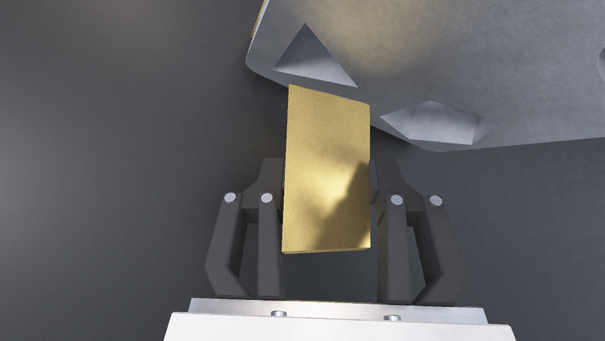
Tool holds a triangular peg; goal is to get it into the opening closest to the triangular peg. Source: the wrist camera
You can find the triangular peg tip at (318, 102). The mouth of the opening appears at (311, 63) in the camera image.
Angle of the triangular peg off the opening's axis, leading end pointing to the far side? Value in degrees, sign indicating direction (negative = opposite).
+2.1
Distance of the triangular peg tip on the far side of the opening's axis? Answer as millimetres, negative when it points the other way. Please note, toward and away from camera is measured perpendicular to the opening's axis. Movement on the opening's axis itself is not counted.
+5.0
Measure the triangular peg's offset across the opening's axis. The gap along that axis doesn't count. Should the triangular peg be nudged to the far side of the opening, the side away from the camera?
No
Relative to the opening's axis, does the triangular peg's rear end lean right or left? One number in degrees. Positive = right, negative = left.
+13.7
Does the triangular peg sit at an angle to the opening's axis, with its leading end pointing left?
Yes
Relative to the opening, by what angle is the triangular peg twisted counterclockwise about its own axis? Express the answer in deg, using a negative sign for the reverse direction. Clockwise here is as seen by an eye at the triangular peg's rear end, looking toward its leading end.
+25.6
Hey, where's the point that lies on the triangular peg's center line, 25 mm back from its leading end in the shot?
(317, 151)
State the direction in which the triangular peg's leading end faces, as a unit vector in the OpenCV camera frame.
[0.03, -0.99, 0.14]
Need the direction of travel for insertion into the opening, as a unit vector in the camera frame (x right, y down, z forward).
[0.27, -0.95, 0.12]
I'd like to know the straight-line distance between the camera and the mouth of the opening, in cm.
13.6 cm
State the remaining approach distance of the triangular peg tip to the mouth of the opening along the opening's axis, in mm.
15.6 mm
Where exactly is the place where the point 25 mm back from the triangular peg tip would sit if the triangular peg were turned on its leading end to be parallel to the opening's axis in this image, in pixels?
(305, 150)
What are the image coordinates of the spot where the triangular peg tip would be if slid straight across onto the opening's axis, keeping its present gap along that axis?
(302, 93)
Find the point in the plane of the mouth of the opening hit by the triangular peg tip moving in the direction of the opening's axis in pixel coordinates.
(326, 74)
